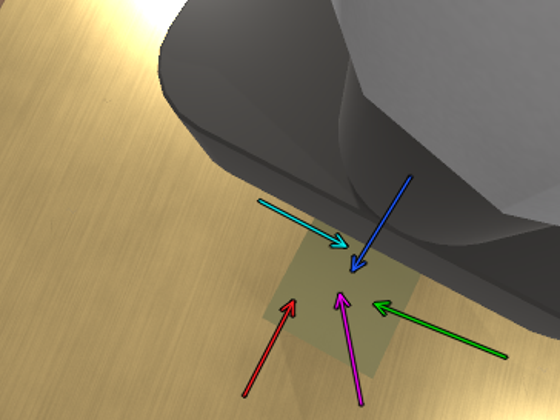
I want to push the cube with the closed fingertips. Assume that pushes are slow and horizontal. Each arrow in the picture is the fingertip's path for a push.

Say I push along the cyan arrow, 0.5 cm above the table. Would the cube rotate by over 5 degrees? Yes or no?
Yes
